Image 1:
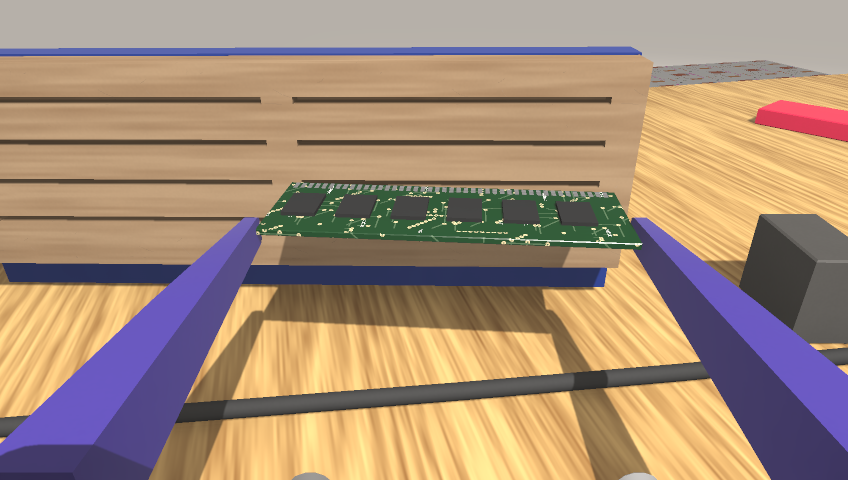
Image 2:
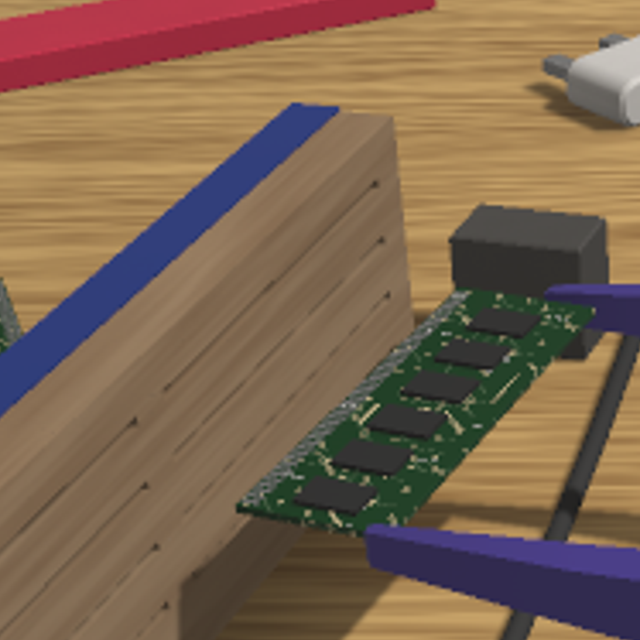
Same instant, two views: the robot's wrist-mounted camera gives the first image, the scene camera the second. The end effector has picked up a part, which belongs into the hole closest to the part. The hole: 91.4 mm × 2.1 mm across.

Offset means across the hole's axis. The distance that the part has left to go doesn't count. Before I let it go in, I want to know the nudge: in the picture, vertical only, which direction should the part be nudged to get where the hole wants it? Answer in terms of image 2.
Down

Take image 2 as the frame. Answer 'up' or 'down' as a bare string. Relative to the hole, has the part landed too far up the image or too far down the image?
up

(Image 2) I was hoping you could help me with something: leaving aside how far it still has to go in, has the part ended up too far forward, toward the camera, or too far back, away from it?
forward

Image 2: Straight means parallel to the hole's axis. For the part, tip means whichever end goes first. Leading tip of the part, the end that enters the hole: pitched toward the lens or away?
Away

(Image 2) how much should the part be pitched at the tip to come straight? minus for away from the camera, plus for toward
+3°

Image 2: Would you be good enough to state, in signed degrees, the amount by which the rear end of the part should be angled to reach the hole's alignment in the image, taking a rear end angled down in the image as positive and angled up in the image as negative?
-2°
